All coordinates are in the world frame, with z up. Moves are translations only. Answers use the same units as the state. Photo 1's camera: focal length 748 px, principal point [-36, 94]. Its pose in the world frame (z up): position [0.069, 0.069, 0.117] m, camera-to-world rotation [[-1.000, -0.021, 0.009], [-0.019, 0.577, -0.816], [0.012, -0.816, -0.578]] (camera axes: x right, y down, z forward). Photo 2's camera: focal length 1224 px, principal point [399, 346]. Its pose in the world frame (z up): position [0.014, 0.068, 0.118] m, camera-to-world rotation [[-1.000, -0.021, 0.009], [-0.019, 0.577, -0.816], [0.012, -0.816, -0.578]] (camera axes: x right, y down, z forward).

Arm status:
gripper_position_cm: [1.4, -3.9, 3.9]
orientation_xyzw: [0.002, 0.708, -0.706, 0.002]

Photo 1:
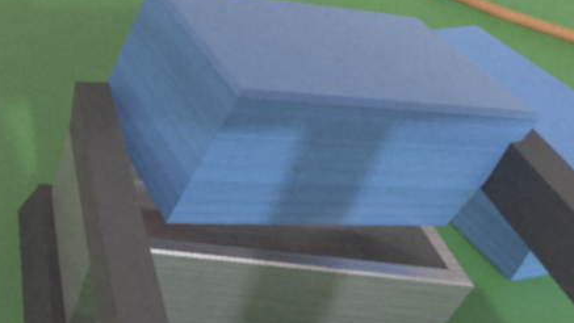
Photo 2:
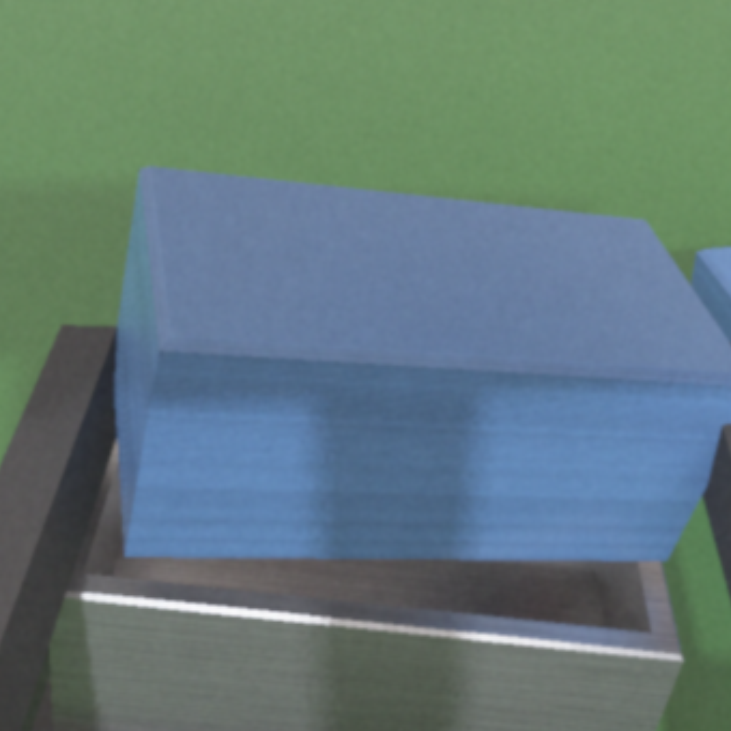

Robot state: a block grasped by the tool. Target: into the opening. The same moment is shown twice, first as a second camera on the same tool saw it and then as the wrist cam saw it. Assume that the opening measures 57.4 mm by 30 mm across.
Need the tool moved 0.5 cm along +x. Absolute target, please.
[1.9, -3.9, 3.9]
